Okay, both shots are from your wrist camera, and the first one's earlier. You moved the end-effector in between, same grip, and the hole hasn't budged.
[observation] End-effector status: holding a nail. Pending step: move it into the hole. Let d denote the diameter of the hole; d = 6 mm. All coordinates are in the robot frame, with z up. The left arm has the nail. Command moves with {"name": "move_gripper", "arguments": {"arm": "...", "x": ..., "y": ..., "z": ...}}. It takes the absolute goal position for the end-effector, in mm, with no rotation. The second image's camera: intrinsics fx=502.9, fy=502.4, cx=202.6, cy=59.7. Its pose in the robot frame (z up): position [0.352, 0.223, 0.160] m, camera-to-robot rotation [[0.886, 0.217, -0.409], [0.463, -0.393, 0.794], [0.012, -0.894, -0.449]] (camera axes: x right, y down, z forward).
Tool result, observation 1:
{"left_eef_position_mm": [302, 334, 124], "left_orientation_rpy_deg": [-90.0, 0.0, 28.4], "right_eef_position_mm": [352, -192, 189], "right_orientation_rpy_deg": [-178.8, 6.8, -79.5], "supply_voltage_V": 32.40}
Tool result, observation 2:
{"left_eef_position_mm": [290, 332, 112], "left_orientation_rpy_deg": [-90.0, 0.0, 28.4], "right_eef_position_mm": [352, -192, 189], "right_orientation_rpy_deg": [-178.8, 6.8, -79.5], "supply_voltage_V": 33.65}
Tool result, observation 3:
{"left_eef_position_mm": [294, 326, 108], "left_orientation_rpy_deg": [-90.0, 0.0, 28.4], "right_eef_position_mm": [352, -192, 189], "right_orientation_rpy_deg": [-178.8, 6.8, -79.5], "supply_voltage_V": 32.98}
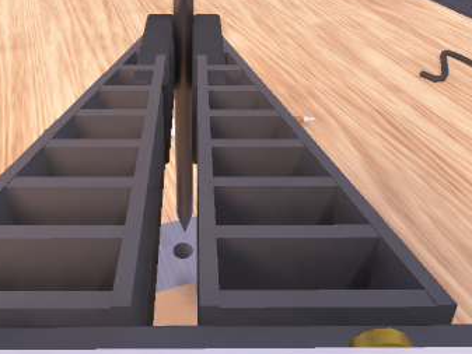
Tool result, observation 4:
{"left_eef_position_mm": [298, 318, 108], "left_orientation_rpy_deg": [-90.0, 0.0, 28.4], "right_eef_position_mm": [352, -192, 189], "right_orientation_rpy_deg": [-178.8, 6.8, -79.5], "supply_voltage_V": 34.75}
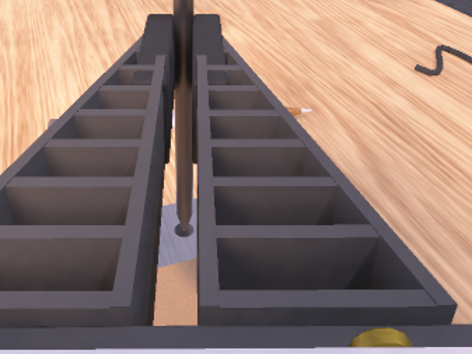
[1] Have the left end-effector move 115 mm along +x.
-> {"name": "move_gripper", "arguments": {"arm": "left", "x": 413, "y": 318, "z": 108}}
